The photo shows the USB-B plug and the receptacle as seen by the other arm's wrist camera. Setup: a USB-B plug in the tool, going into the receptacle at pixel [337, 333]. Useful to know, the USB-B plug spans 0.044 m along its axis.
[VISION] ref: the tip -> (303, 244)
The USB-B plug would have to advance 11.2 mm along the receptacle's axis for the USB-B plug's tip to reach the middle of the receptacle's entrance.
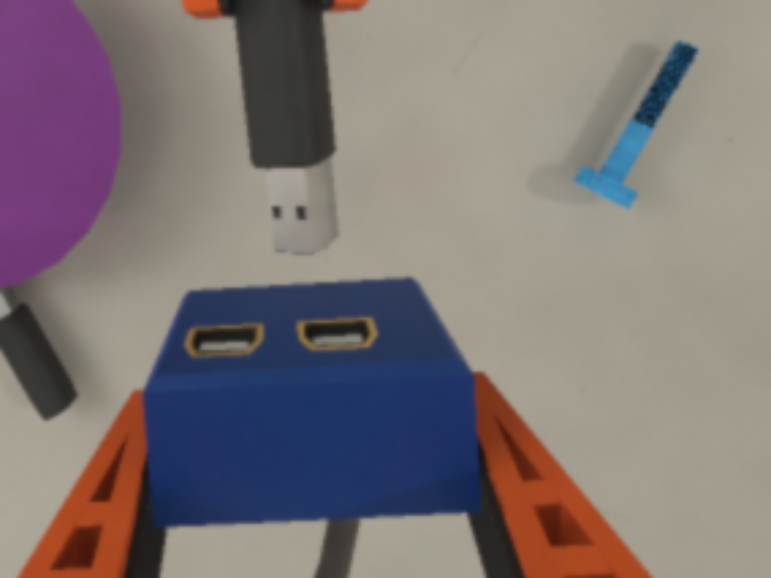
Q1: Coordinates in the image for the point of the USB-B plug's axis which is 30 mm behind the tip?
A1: (280, 27)
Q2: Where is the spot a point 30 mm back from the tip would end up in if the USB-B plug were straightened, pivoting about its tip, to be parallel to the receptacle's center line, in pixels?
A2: (288, 27)
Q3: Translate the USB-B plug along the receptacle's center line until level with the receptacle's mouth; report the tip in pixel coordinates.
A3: (308, 323)
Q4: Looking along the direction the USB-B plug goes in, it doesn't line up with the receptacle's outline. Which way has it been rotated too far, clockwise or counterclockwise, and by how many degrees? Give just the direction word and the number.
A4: clockwise 23.4
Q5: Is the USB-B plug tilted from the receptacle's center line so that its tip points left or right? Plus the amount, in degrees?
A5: right, 2.1°
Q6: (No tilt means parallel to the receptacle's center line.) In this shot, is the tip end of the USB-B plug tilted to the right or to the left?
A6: It's tilted to the right.
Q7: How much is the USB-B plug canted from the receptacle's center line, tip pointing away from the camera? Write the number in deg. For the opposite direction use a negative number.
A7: +2.8
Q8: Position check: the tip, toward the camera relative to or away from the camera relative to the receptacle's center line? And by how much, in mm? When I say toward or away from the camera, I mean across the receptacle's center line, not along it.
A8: away, 4.0 mm
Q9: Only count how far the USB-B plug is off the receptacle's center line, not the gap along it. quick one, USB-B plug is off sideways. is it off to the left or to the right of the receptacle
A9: to the left
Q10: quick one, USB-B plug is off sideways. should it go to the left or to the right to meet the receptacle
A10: to the right
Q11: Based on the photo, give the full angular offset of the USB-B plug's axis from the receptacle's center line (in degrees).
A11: 3.5°
